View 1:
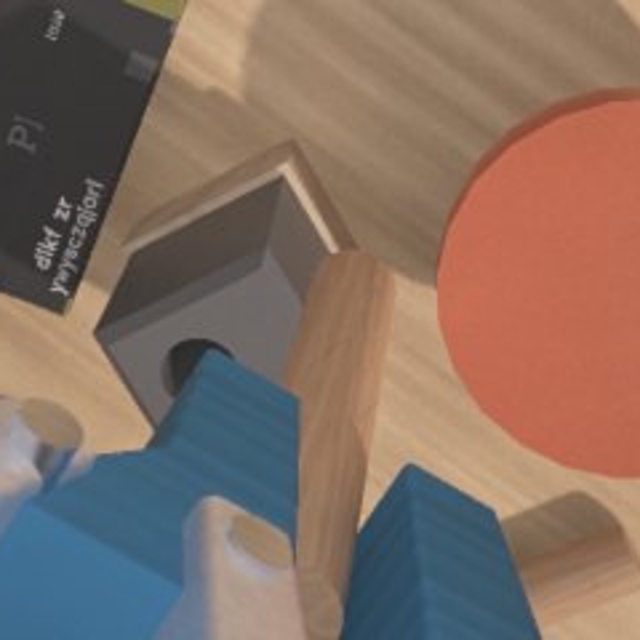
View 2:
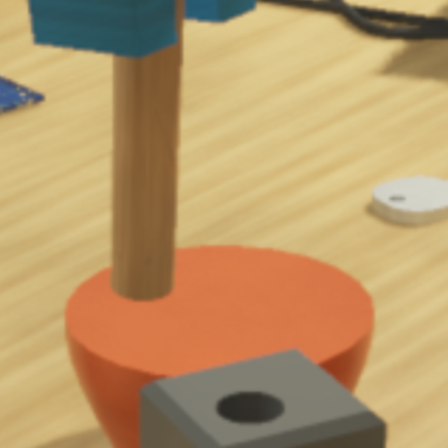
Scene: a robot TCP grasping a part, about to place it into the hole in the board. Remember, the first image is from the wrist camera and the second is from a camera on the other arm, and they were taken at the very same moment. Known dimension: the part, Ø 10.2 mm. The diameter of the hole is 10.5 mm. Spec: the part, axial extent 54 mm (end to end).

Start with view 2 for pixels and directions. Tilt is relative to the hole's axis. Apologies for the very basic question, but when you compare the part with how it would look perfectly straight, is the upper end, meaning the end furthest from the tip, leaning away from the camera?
No

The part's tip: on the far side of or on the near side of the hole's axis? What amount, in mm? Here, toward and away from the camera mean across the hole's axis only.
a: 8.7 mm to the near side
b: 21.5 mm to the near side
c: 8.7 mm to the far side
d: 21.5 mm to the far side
d

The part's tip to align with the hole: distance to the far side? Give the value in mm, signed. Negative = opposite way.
-21.5

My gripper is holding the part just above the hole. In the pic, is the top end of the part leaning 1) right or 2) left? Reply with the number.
1

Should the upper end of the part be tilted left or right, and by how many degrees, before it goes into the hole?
Left, 2 degrees
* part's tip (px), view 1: [353, 288]
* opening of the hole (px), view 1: [199, 374]
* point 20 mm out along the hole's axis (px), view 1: [174, 460]
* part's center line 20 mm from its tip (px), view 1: [332, 379]
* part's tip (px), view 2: [142, 285]
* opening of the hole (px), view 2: [250, 407]
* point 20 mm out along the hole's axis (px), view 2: [251, 286]
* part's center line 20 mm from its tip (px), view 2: [145, 169]
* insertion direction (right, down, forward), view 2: [0.05, 0.84, 0.54]
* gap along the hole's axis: 10.5 mm
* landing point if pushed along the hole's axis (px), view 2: [143, 345]
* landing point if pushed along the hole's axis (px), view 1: [356, 252]
